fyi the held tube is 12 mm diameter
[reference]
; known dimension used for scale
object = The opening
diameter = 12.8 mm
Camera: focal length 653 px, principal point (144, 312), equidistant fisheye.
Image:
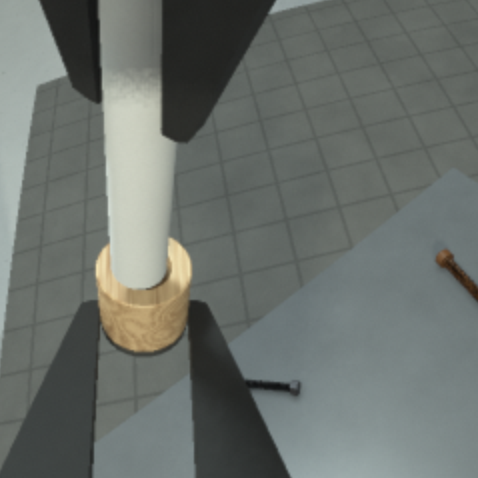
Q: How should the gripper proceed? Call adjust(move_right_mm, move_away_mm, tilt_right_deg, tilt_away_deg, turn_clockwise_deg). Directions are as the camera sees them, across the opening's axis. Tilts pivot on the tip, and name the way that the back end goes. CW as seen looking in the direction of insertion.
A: adjust(1.1, 4.2, -1, 5, 0)
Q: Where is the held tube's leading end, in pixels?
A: (138, 265)
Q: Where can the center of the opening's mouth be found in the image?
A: (144, 266)
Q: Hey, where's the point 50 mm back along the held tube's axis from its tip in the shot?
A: (141, 92)
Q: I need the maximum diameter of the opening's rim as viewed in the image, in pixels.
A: 56 px
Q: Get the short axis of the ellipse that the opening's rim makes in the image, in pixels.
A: 45 px
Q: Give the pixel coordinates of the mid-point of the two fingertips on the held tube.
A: (136, 112)
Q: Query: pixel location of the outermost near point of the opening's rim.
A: (144, 290)
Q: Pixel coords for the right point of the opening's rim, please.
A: (172, 266)
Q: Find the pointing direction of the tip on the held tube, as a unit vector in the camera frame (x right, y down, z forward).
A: [-0.02, 0.47, 0.88]
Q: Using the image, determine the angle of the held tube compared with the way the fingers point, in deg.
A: 0°
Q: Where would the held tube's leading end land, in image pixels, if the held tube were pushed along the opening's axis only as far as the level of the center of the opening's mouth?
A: (139, 281)
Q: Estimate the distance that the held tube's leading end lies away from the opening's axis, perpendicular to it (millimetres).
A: 4.3 mm
